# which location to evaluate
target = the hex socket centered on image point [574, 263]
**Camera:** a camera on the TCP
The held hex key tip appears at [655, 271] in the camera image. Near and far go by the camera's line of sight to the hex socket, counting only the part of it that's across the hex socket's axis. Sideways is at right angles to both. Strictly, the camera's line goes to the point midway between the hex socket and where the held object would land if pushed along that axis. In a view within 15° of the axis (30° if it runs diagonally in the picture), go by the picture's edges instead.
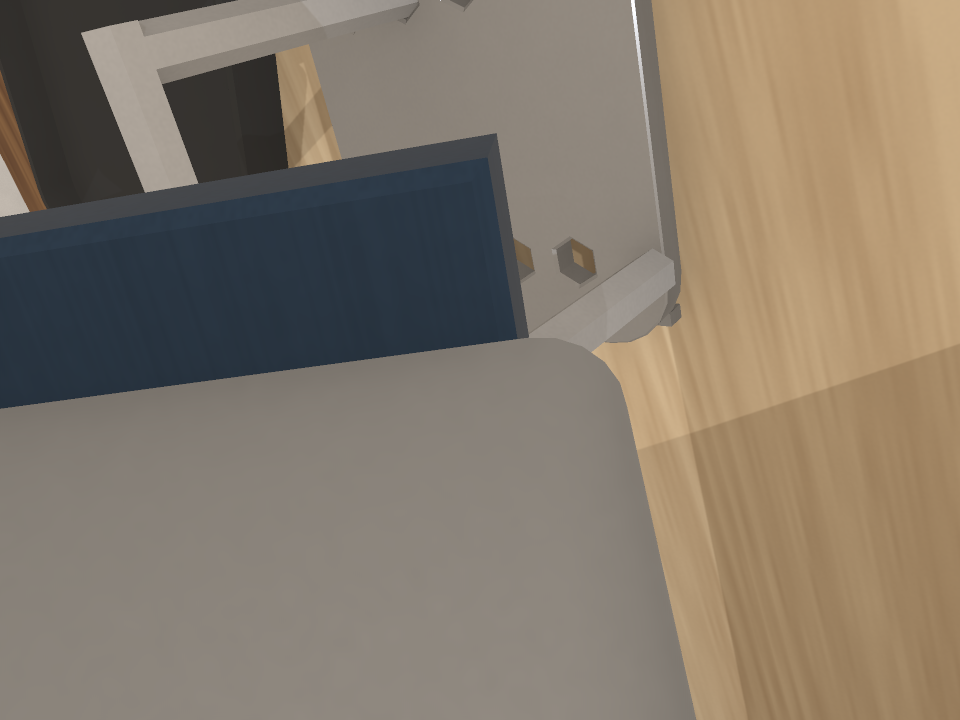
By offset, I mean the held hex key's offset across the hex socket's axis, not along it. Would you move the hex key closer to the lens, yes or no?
No

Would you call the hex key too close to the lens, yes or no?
Yes

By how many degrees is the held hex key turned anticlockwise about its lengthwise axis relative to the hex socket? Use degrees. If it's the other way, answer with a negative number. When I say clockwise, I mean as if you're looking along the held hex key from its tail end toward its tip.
0

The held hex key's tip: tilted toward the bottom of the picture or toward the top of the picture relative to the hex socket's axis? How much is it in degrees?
Down, 2°

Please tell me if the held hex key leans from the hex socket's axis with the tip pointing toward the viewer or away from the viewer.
Away

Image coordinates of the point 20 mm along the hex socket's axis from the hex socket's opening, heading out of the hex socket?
[518, 303]

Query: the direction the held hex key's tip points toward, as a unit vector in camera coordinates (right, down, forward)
[0.59, -0.40, 0.70]

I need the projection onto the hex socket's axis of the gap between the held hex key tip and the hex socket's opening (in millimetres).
2 mm

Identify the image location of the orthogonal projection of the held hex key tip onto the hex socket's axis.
[569, 266]

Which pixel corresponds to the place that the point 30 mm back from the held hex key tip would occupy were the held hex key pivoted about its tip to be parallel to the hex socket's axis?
[572, 342]

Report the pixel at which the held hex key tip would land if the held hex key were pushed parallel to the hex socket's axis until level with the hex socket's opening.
[660, 267]

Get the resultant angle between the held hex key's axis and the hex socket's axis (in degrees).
4°
